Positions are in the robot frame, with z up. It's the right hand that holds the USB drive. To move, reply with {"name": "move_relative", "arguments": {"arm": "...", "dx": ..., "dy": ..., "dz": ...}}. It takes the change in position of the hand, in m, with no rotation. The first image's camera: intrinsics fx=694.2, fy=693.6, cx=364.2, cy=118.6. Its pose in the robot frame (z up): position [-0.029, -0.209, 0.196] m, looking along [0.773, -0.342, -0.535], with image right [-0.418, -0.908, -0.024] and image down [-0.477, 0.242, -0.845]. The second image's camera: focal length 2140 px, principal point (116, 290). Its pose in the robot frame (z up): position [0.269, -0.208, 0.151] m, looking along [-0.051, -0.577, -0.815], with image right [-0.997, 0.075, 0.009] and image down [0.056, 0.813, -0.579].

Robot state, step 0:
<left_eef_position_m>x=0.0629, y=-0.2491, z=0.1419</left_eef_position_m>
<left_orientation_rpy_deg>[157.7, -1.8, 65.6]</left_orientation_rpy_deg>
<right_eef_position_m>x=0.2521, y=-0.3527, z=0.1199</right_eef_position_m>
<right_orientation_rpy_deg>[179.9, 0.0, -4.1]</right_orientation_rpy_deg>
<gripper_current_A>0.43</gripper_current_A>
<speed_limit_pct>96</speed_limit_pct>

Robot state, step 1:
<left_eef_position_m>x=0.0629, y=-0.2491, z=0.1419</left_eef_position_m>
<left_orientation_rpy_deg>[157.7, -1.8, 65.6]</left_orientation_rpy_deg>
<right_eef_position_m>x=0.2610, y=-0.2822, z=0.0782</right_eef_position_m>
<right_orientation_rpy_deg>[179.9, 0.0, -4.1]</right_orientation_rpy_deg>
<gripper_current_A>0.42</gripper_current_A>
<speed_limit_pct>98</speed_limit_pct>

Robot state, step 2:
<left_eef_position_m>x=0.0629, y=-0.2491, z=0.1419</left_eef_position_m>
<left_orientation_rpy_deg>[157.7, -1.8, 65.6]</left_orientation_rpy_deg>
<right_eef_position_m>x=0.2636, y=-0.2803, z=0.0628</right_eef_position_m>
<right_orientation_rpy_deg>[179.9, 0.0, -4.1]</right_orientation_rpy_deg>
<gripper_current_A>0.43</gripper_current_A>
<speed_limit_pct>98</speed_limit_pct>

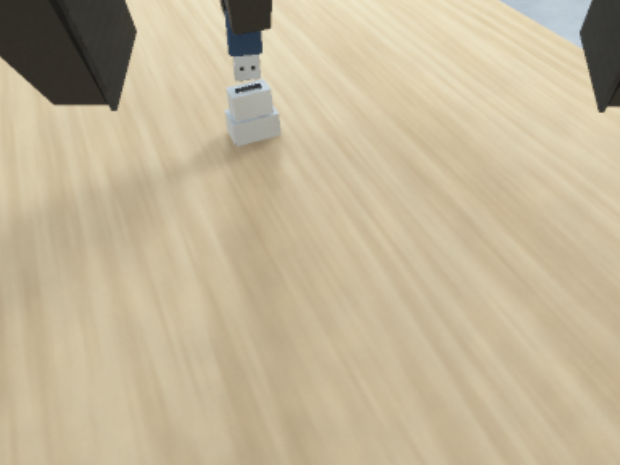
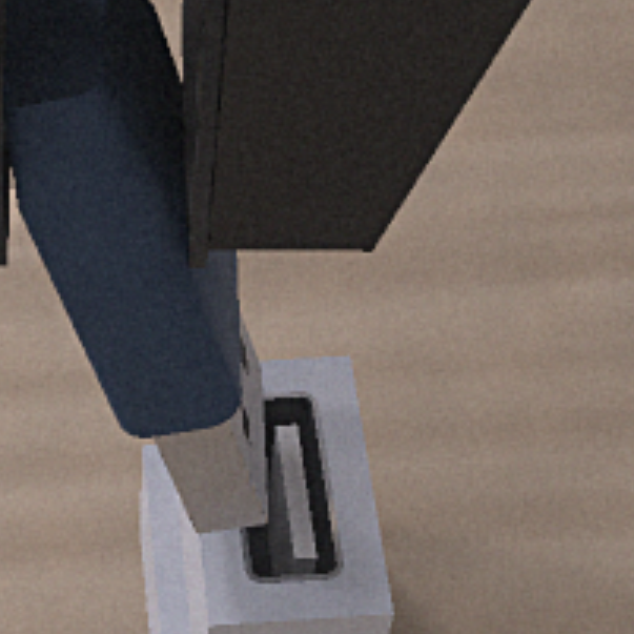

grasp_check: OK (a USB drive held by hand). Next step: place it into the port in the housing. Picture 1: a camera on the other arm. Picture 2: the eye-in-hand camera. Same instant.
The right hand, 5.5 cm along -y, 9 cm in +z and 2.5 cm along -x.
{"name": "move_relative", "arguments": {"arm": "right", "dx": -0.0250, "dy": -0.0550, "dz": 0.0900}}
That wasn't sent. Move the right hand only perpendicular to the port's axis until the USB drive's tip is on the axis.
{"name": "move_relative", "arguments": {"arm": "right", "dx": -0.0033, "dy": 0.0010, "dz": 0.0000}}
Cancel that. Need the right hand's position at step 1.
x=0.2610, y=-0.2822, z=0.0782
